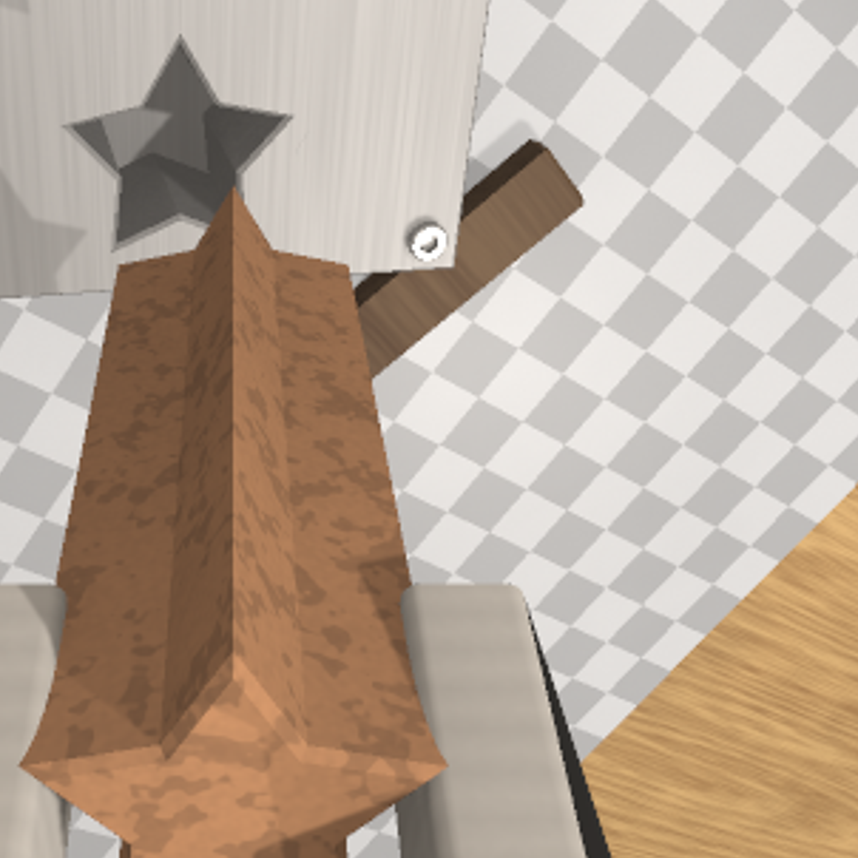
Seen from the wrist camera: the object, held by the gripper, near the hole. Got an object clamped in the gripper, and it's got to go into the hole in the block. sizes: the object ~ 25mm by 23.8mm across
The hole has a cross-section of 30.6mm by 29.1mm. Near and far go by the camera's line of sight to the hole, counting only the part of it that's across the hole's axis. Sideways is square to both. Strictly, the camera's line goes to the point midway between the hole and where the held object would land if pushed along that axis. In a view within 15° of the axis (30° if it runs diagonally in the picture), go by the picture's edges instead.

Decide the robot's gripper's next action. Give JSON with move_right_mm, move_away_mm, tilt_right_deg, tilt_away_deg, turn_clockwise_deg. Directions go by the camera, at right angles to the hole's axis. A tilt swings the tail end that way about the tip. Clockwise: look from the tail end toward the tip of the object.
{"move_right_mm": 1.3, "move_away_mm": 0.6, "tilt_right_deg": 11, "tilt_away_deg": 5, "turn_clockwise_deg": 1}
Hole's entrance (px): [180, 157]
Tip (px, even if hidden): [233, 295]
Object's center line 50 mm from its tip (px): [233, 591]
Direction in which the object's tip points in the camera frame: [0.00, -0.52, 0.85]
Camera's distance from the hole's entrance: 17.1 cm
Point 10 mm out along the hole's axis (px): [192, 183]
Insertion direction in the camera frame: [-0.20, -0.52, 0.83]
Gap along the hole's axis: 44.3 mm
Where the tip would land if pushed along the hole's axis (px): [170, 158]
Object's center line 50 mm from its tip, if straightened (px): [368, 587]
